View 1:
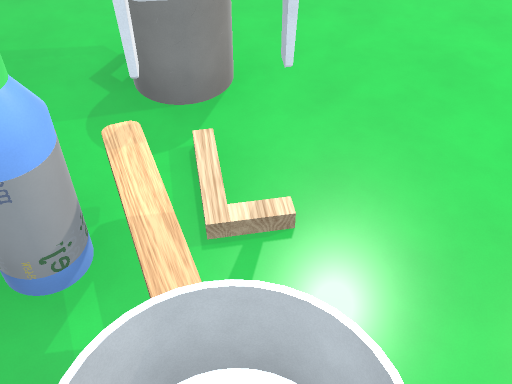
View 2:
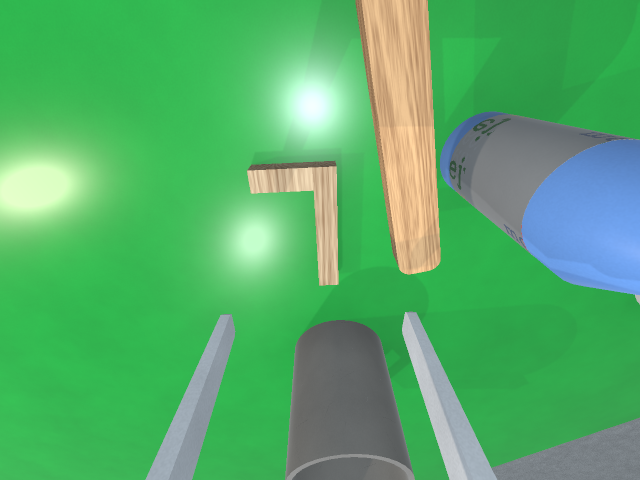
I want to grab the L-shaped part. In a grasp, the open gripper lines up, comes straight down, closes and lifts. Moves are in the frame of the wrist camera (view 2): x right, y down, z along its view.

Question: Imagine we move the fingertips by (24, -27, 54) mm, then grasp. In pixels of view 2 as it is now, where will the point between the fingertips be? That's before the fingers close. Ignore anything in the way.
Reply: (356, 257)

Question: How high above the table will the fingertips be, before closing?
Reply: 22 mm

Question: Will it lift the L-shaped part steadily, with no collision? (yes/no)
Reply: no

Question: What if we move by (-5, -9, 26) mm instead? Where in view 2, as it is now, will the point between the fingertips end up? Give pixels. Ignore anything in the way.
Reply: (309, 291)

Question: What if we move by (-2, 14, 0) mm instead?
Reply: (315, 352)

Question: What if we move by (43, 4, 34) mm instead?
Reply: (392, 312)

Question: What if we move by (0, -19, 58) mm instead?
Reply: (319, 269)
